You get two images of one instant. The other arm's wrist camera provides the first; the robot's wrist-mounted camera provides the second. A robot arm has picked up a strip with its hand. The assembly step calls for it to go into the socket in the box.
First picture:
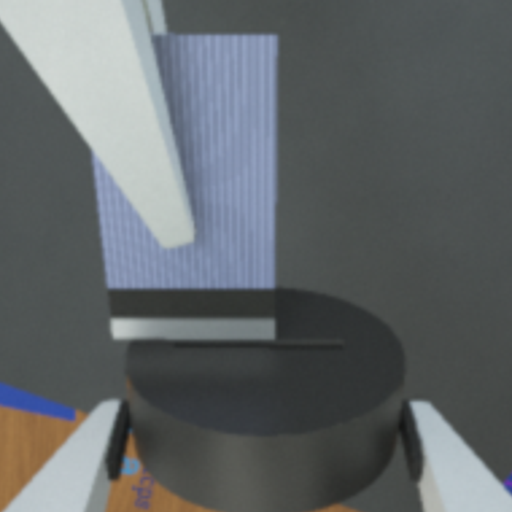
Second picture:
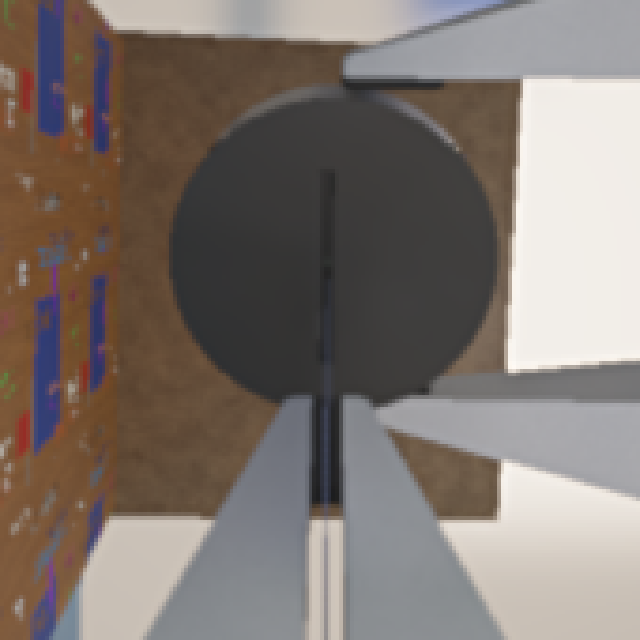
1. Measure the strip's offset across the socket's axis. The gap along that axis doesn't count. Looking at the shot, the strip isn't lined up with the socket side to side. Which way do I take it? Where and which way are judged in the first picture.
Right
